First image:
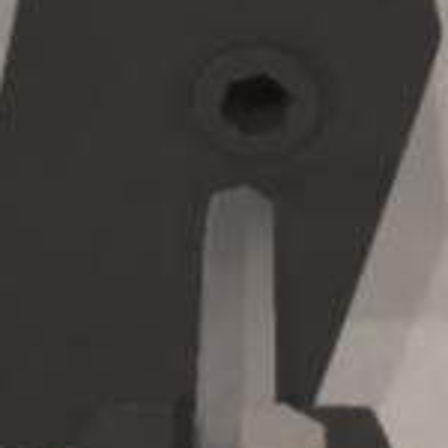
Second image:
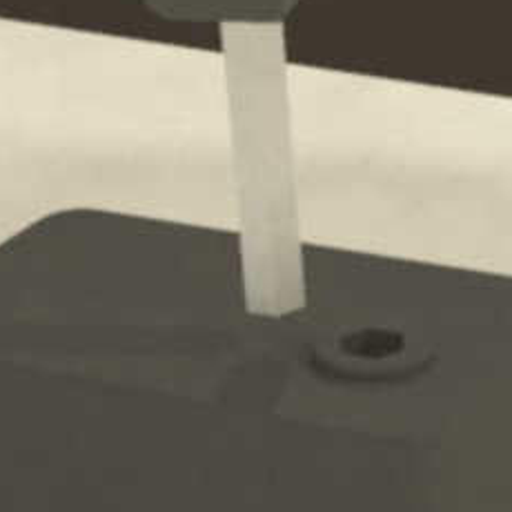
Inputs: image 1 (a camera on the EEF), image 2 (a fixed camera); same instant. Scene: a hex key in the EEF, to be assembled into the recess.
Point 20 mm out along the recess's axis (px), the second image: (366, 152)
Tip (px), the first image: (239, 209)
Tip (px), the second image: (275, 306)
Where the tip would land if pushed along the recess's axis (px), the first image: (239, 194)
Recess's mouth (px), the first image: (256, 105)

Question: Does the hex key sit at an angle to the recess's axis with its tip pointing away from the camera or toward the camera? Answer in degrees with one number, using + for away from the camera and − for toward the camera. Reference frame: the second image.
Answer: -1
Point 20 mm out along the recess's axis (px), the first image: (259, 233)
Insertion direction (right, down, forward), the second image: [0.03, 0.93, 0.37]
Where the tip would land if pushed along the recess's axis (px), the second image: (277, 330)

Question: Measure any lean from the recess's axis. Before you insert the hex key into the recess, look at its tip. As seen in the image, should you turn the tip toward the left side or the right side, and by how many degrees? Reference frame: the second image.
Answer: The left side, 2 degrees

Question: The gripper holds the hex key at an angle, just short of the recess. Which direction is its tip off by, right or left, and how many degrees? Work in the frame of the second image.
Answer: Right, 2 degrees

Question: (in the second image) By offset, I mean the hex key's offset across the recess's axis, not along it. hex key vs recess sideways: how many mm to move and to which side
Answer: 9.4 mm, right

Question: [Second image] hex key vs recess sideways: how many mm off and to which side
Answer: 9.4 mm, left

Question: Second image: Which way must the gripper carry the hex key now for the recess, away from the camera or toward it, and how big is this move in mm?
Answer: Toward the camera, 4.0 mm.

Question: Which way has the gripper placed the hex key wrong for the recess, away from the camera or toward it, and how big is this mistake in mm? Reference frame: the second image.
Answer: Away from the camera, 4.0 mm.
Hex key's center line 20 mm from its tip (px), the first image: (236, 353)
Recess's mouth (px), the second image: (372, 343)
